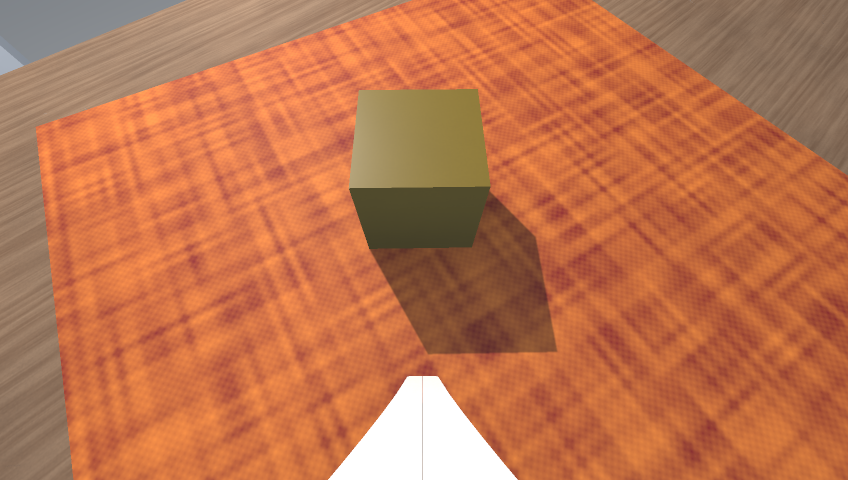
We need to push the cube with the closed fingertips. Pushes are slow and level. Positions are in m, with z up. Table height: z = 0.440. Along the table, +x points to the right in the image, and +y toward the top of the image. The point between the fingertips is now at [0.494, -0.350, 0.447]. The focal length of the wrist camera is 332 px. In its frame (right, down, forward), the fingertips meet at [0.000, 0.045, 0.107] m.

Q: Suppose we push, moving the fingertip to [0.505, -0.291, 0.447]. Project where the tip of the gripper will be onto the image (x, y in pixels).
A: [451, 221]

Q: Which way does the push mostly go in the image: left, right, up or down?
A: up

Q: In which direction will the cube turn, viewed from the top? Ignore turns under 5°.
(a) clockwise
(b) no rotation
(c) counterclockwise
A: c

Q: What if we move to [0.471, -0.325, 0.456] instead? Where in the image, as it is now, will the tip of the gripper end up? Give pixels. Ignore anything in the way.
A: [353, 297]

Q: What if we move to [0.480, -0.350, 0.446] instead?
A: [379, 380]

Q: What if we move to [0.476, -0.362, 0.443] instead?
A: [367, 421]

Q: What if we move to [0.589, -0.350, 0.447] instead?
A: [716, 380]

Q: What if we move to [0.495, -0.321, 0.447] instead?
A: [424, 293]
